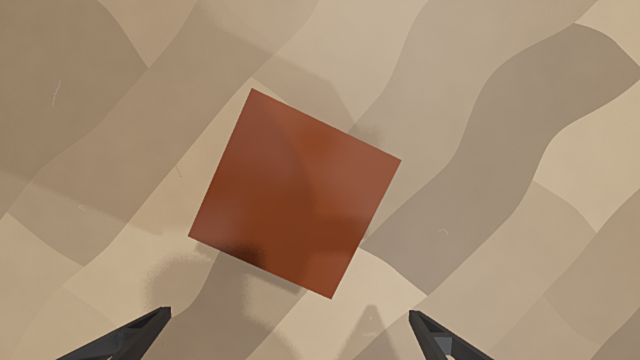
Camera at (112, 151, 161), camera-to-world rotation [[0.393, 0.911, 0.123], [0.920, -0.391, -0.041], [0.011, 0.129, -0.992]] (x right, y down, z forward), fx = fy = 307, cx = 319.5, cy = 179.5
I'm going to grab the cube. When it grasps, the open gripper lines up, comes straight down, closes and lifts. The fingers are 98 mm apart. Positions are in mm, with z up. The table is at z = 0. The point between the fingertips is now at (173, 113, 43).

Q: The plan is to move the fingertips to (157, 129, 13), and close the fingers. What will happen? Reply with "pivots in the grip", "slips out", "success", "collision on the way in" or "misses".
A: slips out

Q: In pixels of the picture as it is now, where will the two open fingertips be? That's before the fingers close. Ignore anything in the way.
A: (214, 238) and (409, 242)

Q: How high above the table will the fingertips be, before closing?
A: 13 mm
